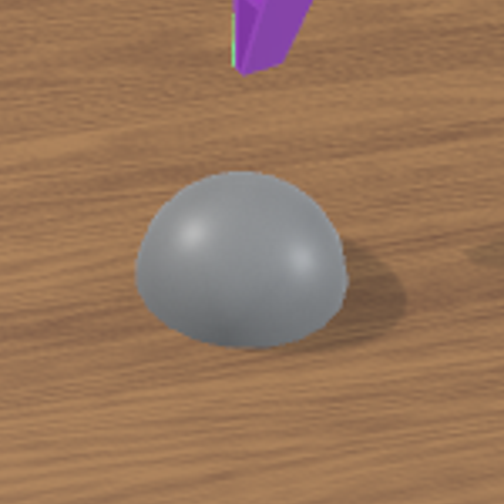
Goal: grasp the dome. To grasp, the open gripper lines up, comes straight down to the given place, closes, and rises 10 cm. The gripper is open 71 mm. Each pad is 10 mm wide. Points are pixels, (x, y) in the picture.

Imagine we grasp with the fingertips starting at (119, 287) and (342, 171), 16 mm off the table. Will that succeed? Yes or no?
No
